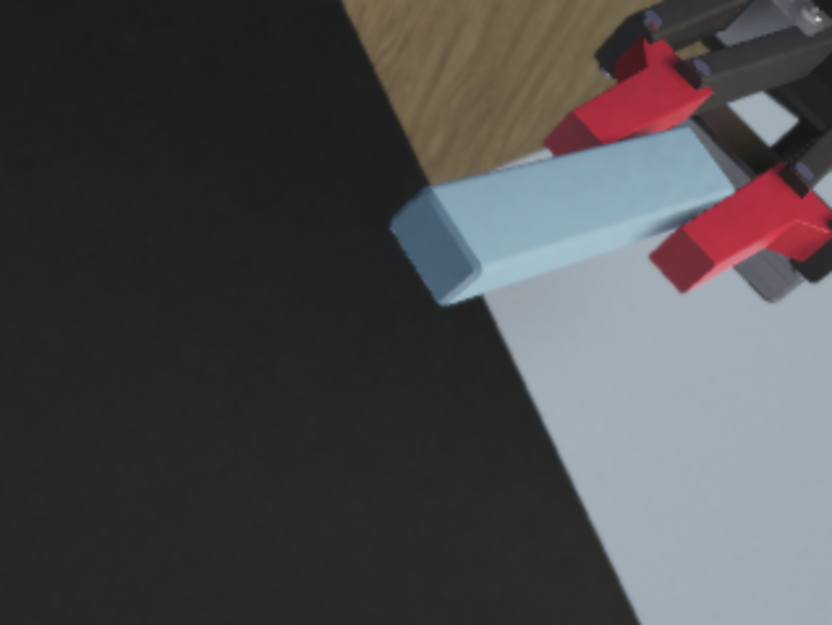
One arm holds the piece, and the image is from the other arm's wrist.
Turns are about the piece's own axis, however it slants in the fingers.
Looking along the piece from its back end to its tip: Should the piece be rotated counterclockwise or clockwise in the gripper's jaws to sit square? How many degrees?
clockwise, 5°
